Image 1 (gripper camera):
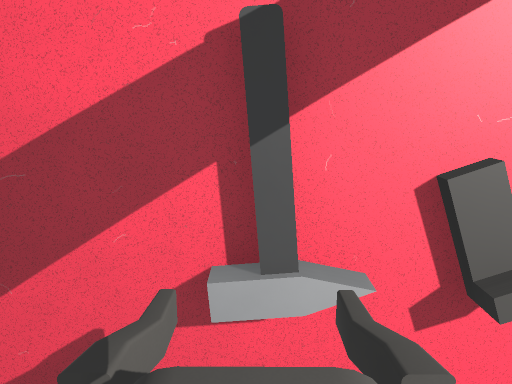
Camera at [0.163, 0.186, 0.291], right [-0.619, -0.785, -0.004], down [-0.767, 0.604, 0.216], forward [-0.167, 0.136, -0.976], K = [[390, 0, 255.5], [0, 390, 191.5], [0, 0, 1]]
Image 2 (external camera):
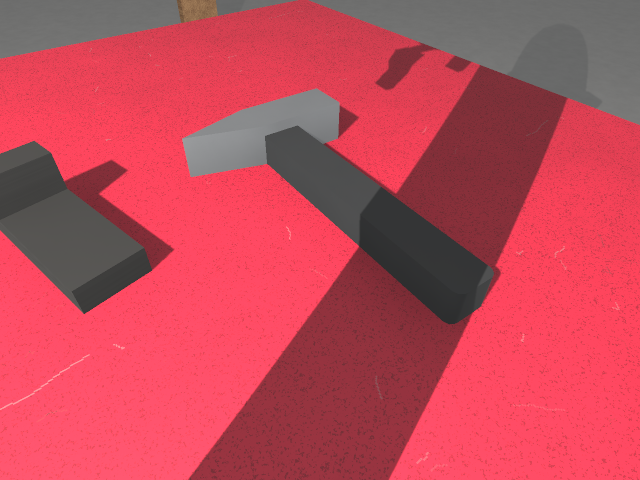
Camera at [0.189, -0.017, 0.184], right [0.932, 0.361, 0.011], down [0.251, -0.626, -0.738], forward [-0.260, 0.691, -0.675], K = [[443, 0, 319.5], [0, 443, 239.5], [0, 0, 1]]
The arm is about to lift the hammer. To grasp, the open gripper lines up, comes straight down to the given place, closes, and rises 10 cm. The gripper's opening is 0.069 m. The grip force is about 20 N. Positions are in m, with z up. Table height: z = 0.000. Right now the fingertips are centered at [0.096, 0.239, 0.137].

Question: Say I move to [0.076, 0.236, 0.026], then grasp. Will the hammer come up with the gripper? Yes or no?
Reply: No

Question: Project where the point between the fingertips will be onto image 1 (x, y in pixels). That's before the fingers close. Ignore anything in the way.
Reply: [276, 247]

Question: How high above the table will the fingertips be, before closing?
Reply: 0.026 m
